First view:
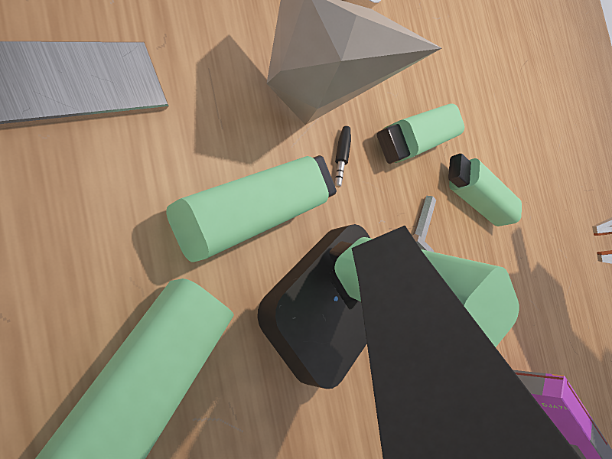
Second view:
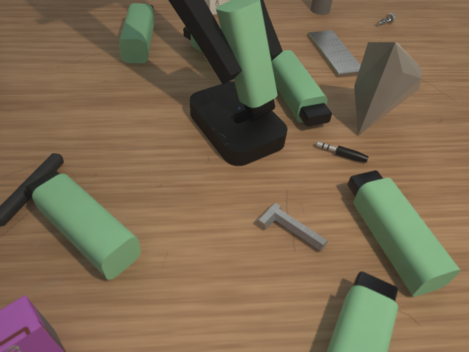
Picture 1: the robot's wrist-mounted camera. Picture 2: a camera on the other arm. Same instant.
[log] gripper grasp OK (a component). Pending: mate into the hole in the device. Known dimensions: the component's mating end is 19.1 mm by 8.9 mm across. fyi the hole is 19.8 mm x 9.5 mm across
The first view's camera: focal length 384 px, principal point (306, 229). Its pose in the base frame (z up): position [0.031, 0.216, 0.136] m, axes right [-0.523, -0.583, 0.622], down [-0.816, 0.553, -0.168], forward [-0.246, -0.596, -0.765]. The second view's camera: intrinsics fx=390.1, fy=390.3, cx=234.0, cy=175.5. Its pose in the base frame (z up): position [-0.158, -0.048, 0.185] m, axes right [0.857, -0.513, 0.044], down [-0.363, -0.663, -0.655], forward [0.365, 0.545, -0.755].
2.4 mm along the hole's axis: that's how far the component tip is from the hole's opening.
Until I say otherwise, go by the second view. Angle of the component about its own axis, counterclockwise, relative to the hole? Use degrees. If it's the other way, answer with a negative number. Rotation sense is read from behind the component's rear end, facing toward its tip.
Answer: 3
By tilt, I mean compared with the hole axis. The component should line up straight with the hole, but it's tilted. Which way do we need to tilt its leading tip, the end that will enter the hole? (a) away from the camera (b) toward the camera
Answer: a
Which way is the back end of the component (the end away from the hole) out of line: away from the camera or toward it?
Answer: Away from the camera
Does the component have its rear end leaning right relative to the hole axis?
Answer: no
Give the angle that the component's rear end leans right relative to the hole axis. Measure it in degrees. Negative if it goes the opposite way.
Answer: -17
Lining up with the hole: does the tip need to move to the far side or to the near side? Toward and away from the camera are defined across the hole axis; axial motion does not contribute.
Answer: near side
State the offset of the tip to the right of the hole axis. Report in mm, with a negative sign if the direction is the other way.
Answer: 10.6
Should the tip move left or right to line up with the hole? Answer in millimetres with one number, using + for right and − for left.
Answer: -10.6
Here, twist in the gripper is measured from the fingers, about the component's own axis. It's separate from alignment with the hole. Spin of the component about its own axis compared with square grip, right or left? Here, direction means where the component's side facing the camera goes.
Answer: right
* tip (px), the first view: (344, 262)
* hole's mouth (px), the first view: (345, 286)
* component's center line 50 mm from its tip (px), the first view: (433, 292)
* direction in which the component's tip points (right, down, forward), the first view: [-0.50, -0.12, 0.86]
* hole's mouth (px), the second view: (245, 115)
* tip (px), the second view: (261, 112)
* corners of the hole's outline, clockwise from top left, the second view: (229, 115), (253, 106), (261, 114), (236, 123)
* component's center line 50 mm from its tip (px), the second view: (245, 40)
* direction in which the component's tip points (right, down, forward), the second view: [0.23, 0.76, 0.61]
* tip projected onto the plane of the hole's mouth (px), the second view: (261, 115)
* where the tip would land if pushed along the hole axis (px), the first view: (340, 263)
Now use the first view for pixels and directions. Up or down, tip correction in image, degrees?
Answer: Down 16°
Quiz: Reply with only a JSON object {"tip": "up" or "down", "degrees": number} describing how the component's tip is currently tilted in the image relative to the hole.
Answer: {"tip": "up", "degrees": 16}
